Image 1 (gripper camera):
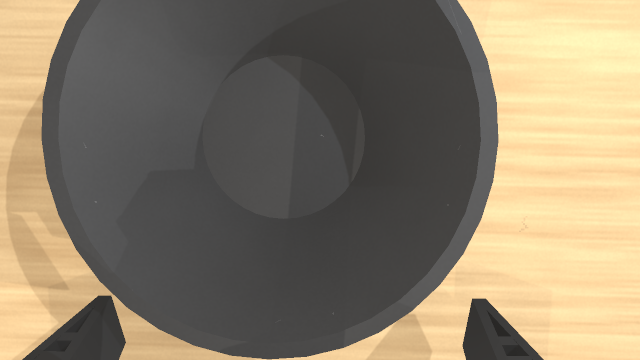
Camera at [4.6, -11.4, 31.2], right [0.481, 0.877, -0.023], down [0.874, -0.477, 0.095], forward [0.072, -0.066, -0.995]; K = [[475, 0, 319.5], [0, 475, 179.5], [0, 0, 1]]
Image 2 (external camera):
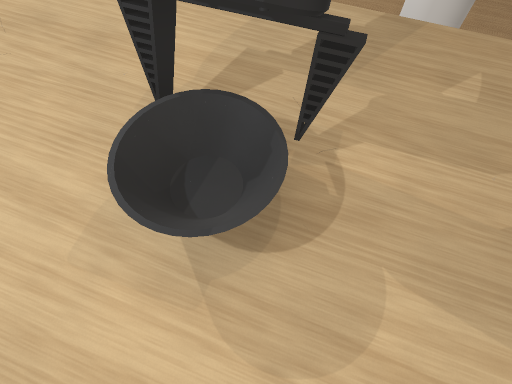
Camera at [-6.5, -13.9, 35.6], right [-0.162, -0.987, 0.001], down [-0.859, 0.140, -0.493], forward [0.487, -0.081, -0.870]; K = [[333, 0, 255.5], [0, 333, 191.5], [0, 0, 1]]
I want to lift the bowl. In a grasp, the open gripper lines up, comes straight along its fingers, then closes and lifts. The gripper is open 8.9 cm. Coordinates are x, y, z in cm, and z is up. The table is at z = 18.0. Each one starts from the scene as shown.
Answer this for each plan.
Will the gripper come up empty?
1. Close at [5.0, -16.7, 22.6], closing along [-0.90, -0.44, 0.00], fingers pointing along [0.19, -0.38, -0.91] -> Yes.
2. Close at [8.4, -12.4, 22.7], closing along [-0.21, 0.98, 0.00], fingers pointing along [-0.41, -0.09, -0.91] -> Yes.
